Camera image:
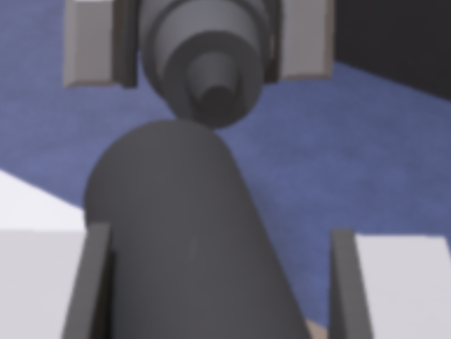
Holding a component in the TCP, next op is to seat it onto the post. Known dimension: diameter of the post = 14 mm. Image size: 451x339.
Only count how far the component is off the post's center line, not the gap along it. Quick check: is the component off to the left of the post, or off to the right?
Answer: It's off to the left.

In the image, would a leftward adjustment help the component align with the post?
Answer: No

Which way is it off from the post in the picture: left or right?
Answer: Left

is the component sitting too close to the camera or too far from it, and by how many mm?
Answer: too far from the camera, 4.0 mm

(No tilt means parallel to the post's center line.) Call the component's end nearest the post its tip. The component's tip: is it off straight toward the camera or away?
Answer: Toward, by 2°.

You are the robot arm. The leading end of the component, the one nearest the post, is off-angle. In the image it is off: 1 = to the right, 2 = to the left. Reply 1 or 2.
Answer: 2
